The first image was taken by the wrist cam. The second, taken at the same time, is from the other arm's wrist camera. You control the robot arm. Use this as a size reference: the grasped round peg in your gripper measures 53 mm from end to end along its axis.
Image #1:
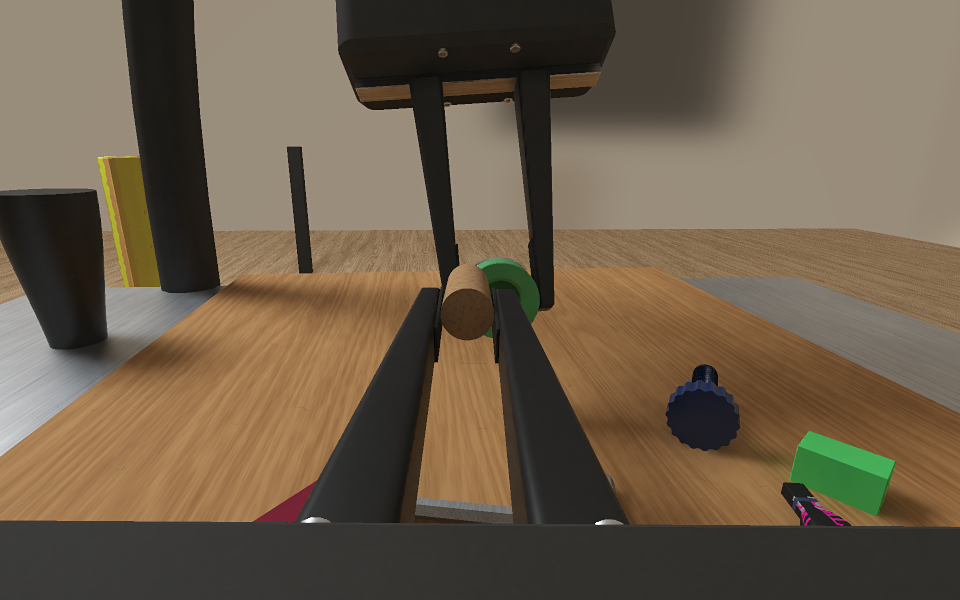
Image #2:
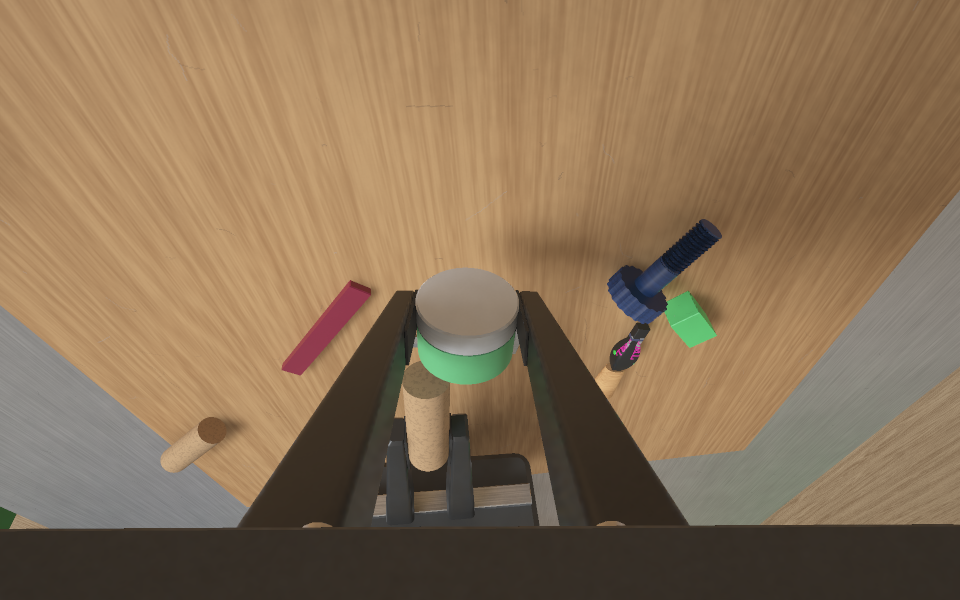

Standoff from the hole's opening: 6.4 mm
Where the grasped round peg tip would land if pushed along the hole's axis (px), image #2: (425, 367)
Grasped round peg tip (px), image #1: (467, 284)
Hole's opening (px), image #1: (500, 301)
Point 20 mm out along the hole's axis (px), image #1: (504, 311)
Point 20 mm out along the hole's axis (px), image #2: (464, 381)

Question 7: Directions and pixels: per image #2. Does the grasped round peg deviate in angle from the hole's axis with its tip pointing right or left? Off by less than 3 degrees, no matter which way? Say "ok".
ok

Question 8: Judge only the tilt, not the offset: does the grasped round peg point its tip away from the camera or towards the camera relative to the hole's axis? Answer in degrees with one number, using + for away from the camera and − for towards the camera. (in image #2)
-1
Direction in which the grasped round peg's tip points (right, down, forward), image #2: [0.05, -0.71, -0.70]
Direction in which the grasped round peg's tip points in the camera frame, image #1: [-0.02, -0.23, 0.97]
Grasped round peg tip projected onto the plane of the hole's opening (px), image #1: (467, 281)

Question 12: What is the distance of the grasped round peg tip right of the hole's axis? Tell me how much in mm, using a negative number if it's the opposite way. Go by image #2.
-14.2

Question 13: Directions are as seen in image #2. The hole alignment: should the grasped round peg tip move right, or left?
Right
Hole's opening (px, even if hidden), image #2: (465, 347)

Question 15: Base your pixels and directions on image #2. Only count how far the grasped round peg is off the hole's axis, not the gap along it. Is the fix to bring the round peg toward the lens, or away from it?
Away from the lens, 9.5 mm.

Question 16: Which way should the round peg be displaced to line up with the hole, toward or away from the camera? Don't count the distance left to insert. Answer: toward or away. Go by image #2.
away
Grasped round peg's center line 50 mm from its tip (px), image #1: (467, 312)
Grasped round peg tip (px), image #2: (426, 378)
